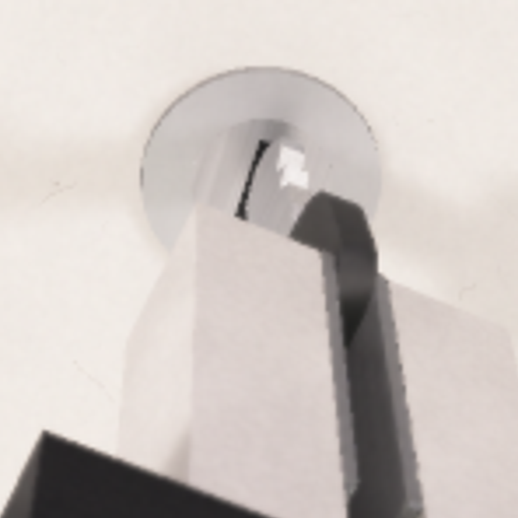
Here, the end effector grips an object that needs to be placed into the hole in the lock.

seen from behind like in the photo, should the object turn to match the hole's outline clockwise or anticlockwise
anticlockwise
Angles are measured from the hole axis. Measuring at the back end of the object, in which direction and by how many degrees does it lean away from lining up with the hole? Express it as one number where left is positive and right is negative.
-2°
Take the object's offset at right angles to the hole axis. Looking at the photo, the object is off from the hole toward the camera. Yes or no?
Yes
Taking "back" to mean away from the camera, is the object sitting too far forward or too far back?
too far forward
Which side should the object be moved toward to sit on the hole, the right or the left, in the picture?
left
